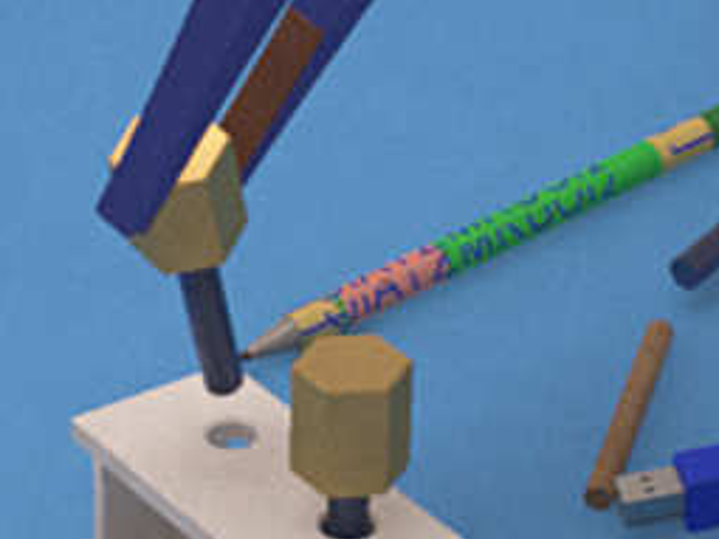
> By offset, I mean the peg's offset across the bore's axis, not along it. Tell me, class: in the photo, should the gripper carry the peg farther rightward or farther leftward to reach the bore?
It should carry it farther rightward.
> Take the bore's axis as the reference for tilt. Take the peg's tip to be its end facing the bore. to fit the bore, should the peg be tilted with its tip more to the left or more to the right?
left
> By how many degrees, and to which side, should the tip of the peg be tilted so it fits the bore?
9° to the left
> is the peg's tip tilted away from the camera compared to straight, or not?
yes
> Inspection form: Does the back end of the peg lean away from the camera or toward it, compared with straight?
The back end leans 18° toward the camera.
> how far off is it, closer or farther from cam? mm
farther, 3.3 mm
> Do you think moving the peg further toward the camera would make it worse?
No
